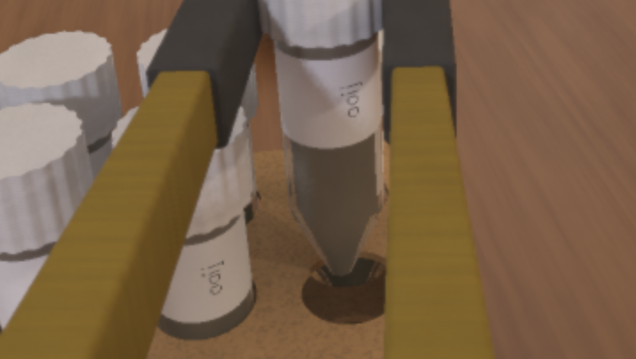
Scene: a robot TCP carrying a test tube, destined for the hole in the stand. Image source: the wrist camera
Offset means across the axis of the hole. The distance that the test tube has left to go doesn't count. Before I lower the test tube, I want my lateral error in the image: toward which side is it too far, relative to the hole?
The left.
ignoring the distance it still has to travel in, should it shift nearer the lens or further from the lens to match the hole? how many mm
nearer the lens, 4.9 mm
